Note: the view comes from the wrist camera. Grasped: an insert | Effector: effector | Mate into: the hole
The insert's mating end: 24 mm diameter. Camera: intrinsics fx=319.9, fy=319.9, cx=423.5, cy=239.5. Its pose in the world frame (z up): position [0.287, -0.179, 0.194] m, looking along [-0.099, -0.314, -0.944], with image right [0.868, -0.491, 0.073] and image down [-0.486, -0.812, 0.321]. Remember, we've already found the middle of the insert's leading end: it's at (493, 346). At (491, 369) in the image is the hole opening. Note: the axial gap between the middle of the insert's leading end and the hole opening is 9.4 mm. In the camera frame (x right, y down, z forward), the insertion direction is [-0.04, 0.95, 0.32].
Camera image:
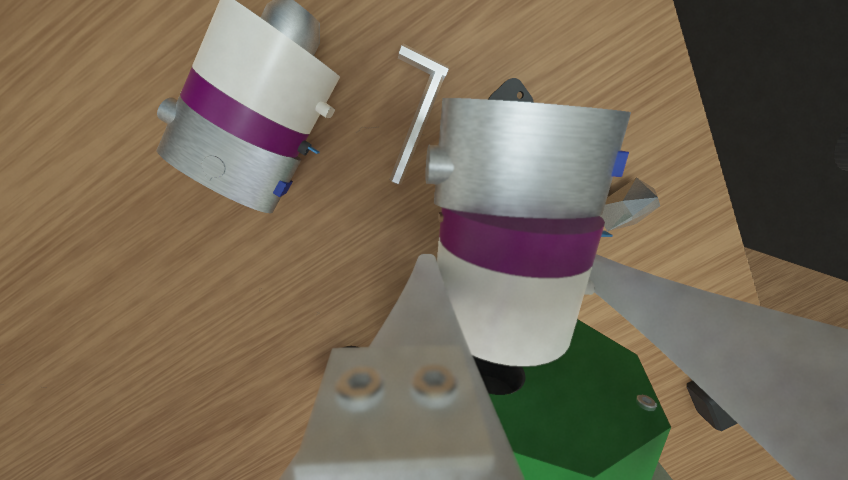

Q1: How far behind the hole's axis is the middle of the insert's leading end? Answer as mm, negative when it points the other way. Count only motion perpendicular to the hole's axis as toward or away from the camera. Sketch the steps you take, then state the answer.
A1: Tip at (493, 346), hole at (491, 369)
Gap along the axis ≈ 9.4 mm
Pushed straight in, it lands at (491, 365)
Its miss has a component of 4.1 px away from the viewer
Scale that way ≈ 1.63 px/mm
Offset = 4.1 / 1.63 = 2.5 mm
Answer: 2.5
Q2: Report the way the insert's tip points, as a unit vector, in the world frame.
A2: [-0.55, -0.84, -0.05]
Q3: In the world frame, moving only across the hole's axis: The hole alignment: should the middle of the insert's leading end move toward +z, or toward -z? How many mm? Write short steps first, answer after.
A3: Move to the right ≈ 0.4 mm, along [0.79, -0.50, 0.35]
Move away from the viewer ≈ -2.5 mm, along [0.30, -0.19, -0.94]
z: 0.4 × 0.35 + -2.5 × -0.94 = 2.5 mm
Answer: 2.5 mm +z
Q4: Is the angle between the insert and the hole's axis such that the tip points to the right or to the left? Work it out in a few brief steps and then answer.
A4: Tip at (493, 346)
50 mm back along its center line: (515, 229)
If it were straight, that would be at (509, 226)
The difference has a component of 5.8 px to the right
At about 2.96 px/mm, that's 5.8 / 2.96 = 2.0 mm
Its back end leans asin(2.0 / 50) = 2° that way, so its tip points to the left
Answer: left
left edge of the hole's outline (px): (461, 362)
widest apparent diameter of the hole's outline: 63 px
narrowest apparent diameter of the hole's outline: 40 px
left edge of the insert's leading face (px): (472, 341)
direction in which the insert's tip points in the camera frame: [-0.07, 0.93, 0.36]
